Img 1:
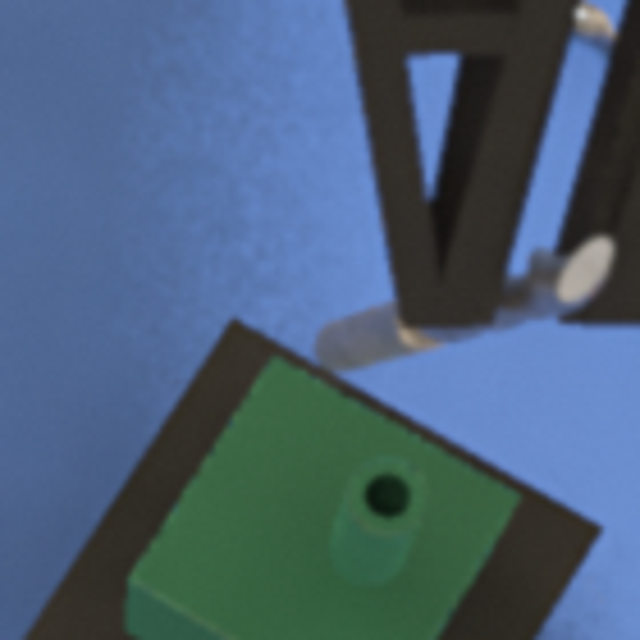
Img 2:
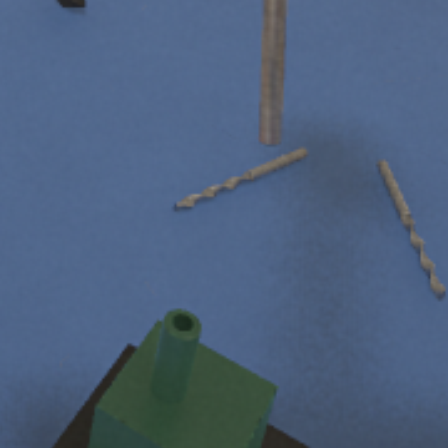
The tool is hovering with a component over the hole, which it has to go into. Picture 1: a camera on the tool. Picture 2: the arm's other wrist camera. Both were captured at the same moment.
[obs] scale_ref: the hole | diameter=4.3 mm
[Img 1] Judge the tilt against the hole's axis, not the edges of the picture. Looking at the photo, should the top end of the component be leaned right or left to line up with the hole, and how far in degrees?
Left, 11°
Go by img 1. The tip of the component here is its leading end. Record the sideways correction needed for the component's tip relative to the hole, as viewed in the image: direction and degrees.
Right, 11°
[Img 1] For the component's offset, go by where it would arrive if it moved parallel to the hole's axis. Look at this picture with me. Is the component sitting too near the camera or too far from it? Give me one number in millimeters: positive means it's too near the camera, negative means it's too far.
+3.6 mm
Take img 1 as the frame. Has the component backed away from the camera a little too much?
No
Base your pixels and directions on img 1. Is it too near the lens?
Yes
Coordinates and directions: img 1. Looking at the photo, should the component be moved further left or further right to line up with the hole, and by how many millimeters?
Further right, 7.6 mm
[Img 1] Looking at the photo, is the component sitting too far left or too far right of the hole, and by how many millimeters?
Too far left, 7.6 mm
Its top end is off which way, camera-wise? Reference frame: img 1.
Toward the camera.
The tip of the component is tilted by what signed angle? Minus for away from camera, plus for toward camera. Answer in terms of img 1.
-13°
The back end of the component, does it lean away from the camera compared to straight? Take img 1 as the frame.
No
